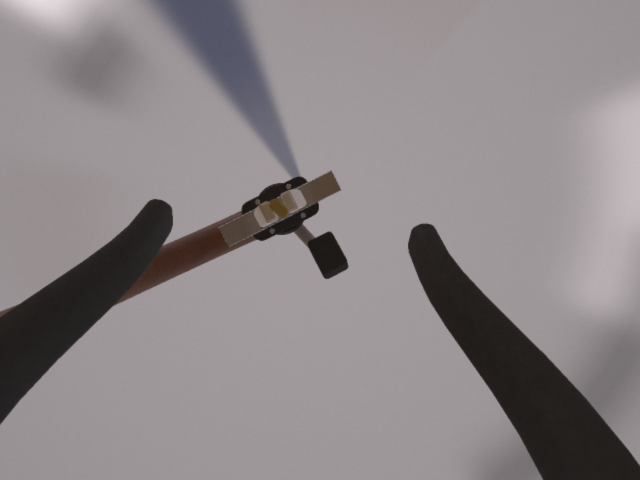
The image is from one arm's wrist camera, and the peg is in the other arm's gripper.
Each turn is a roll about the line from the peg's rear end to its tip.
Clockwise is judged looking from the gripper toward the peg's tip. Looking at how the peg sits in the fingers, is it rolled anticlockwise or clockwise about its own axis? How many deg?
clockwise, 19°
